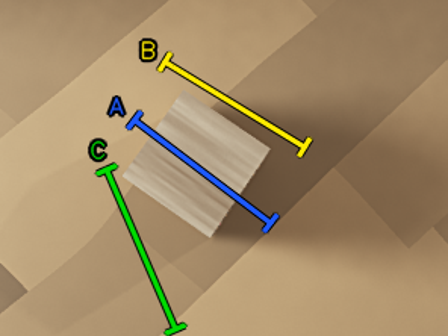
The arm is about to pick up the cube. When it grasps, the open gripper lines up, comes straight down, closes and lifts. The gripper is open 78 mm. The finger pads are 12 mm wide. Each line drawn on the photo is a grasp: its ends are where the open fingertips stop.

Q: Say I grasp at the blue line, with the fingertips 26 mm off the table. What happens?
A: It's held firmly, and lifts cleanly.
